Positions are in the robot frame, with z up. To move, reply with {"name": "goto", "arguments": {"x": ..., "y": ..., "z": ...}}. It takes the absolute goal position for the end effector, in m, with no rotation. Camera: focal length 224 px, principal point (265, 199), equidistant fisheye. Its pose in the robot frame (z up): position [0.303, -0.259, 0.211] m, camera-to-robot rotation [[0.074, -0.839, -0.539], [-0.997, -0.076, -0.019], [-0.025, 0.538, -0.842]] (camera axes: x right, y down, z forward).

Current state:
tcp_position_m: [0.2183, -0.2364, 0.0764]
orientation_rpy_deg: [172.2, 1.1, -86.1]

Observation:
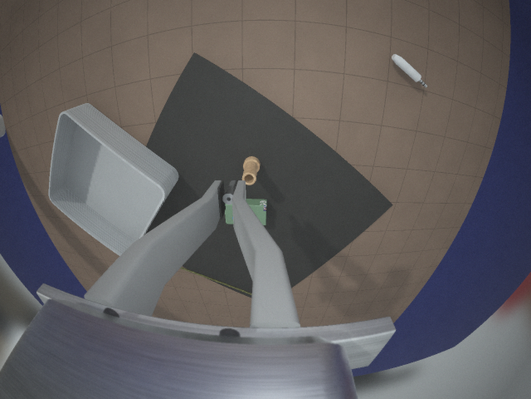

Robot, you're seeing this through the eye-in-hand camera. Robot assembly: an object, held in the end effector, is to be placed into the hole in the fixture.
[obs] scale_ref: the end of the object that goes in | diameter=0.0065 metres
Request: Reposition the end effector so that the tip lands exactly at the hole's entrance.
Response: {"name": "goto", "arguments": {"x": 0.2094, "y": -0.2461, "z": 0.0496}}
